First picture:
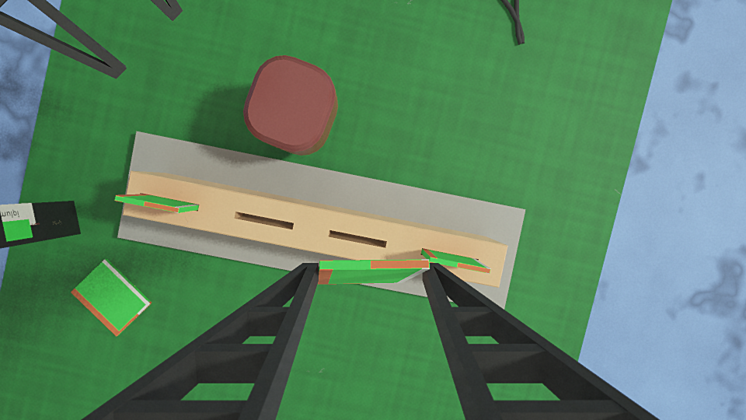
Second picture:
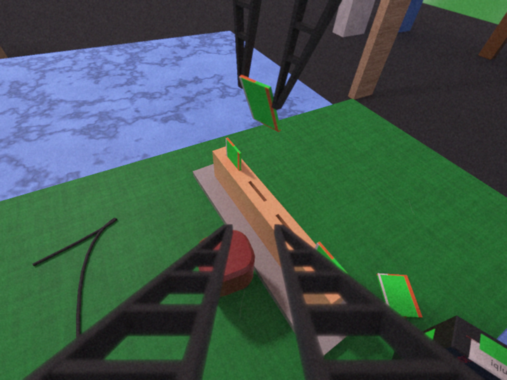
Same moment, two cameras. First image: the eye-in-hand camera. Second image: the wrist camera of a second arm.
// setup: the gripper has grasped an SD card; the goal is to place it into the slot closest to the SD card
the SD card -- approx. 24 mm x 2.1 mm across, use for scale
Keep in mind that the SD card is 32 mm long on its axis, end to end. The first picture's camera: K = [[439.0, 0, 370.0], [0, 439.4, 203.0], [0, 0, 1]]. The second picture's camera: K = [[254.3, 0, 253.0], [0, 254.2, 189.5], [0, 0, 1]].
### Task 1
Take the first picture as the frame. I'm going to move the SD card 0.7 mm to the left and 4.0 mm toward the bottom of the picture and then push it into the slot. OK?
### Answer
Not yet. That move goes the wrong way. Swing the SD card's rear end 6 degrees to the left and 18 degrees toward the bottom of the picture, pivoting on its leading end. Turn it 11 degrees clockwise, as seen from its rear end. Move the SD card 0.7 mm to the left and 4.0 mm toward the top of the picture. Then slide it straight in.
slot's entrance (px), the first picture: (357, 239)
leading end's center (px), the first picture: (360, 280)
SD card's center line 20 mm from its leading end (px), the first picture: (368, 271)
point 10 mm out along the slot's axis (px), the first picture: (357, 242)
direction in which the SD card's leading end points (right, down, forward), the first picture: [-0.13, 0.27, 0.95]
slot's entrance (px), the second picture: (257, 190)
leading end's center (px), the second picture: (266, 124)
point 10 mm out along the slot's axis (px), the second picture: (258, 182)
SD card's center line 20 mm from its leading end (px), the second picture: (259, 99)
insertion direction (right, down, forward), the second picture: [-0.05, 0.67, 0.74]
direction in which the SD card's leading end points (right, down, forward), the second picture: [0.25, 0.53, 0.81]
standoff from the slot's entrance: 61.5 mm
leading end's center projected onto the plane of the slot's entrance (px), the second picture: (260, 188)
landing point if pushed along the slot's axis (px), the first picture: (359, 248)
